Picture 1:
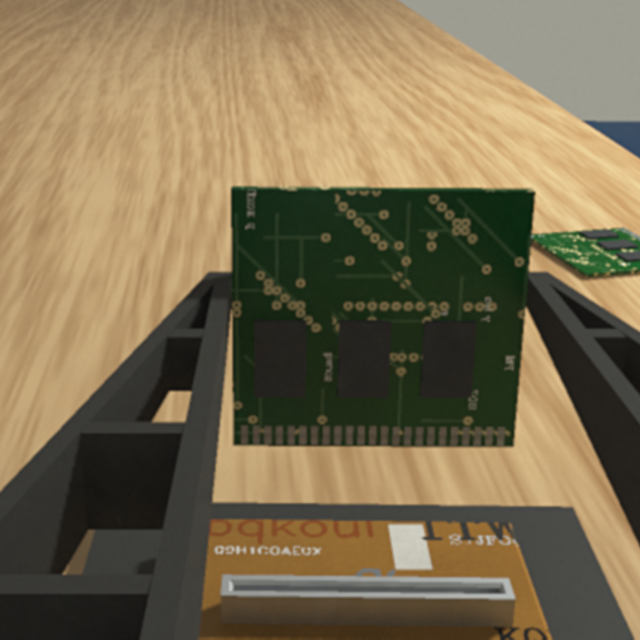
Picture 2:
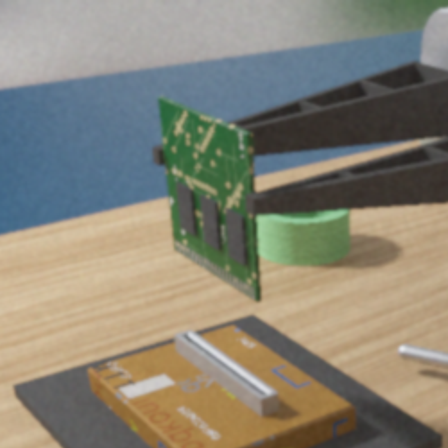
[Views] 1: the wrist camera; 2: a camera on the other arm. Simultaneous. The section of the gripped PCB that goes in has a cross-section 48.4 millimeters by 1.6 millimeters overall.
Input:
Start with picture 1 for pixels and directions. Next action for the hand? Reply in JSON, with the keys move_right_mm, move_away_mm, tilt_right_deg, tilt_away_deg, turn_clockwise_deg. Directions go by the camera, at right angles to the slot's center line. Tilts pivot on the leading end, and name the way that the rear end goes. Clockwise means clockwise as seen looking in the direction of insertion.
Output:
{"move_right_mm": 0.1, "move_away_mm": -0.1, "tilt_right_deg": 0, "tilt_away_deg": 0, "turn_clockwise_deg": 0}
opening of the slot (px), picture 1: (366, 586)
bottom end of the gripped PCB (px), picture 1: (373, 445)
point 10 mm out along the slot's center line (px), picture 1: (369, 539)
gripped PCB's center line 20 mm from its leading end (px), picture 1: (377, 338)
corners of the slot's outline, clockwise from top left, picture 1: (233, 581), (499, 584), (501, 591), (233, 588)
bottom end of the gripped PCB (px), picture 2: (215, 274)
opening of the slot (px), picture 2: (223, 362)
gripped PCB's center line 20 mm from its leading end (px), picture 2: (210, 208)
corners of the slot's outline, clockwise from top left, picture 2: (183, 335), (188, 333), (268, 391), (262, 393)
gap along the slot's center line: 28.9 mm
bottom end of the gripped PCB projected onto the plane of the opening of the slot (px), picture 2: (223, 362)
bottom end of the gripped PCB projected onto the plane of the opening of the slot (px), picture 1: (366, 586)
